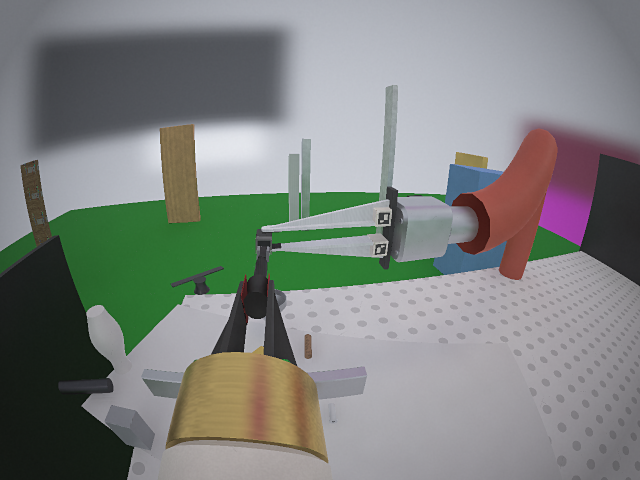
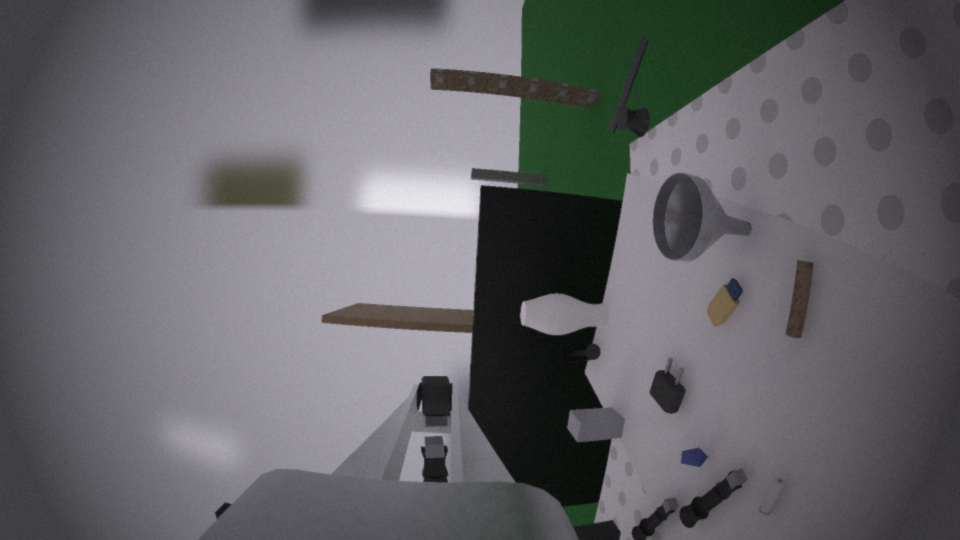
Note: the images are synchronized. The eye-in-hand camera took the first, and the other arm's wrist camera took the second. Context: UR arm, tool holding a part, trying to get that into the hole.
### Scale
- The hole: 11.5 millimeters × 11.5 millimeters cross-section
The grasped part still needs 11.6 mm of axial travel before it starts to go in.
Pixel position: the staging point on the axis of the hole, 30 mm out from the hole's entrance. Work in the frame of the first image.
(262, 263)
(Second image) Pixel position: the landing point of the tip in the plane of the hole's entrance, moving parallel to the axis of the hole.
(433, 421)
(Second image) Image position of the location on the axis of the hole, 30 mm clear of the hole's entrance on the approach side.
(437, 467)
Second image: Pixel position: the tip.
(434, 440)
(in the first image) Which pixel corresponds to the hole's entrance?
(263, 247)
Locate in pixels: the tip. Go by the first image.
(263, 251)
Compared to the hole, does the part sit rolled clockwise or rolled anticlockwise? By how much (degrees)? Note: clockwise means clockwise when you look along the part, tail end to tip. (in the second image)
Clockwise, 2°
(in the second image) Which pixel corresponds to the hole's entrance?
(436, 421)
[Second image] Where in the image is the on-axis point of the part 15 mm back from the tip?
(434, 462)
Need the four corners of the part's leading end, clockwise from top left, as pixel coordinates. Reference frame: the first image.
(258, 245), (269, 246), (268, 256), (257, 256)
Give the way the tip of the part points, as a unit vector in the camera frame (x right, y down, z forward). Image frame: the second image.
[0.02, -1.00, -0.05]
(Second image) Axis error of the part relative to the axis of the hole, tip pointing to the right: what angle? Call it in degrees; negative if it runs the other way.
0
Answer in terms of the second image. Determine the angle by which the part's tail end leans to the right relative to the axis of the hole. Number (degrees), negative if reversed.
0
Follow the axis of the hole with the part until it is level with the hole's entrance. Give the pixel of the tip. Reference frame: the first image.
(263, 245)
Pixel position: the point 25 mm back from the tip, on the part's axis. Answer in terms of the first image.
(261, 266)
